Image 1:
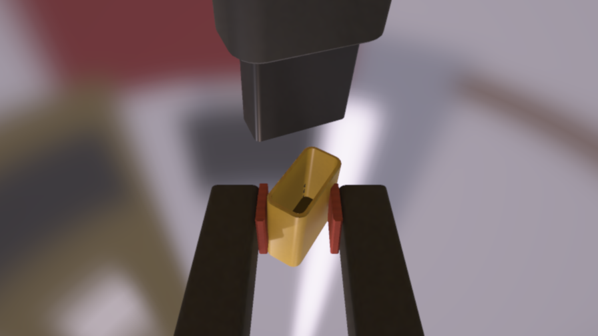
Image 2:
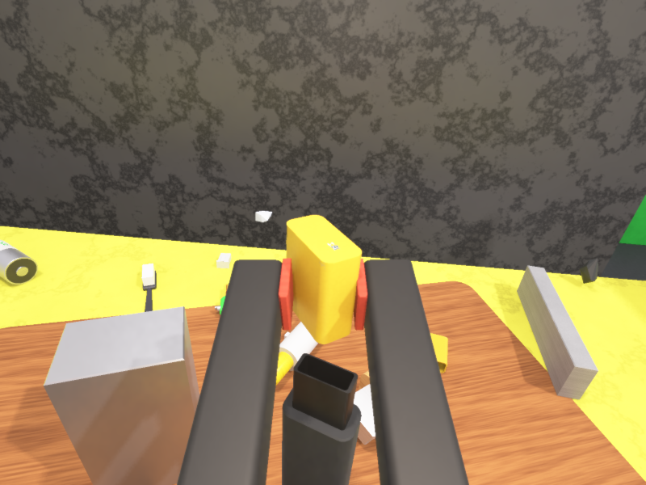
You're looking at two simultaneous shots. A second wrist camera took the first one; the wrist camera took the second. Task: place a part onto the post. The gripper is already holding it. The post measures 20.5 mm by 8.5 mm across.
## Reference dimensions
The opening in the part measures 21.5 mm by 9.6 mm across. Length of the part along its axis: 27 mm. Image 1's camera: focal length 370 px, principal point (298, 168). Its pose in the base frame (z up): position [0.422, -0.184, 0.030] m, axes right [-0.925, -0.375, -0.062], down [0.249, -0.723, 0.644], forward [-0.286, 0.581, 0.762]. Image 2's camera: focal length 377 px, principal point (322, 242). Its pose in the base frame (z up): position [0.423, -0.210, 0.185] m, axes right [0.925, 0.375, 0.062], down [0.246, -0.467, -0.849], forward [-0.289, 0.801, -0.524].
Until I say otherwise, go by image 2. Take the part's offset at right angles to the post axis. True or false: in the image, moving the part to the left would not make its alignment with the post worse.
False
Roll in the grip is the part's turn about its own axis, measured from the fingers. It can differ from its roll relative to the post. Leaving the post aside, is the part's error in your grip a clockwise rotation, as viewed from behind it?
No
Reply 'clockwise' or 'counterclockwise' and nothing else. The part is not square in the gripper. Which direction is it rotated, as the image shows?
counterclockwise
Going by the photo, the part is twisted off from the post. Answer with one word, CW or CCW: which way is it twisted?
CW
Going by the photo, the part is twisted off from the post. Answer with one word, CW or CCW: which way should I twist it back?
CCW
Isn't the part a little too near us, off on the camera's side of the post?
No
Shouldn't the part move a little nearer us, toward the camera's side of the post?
Yes
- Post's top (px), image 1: (294, 116)
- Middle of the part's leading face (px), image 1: (306, 178)
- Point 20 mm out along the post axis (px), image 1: (290, 176)
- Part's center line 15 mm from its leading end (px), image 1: (302, 210)
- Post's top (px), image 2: (325, 372)
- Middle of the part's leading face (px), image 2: (316, 314)
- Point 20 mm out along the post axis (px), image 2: (329, 327)
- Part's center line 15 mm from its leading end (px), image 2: (319, 274)
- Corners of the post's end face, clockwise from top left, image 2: (303, 352), (359, 374), (349, 394), (292, 369)
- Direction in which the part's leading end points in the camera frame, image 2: [-0.06, 0.85, 0.52]
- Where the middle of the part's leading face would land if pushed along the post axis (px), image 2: (312, 366)
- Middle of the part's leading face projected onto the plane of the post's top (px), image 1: (314, 111)
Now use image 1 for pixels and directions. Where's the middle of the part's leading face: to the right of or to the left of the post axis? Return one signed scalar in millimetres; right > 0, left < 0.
+4.1
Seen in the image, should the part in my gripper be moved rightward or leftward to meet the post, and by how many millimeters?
Leftward, 4.1 mm
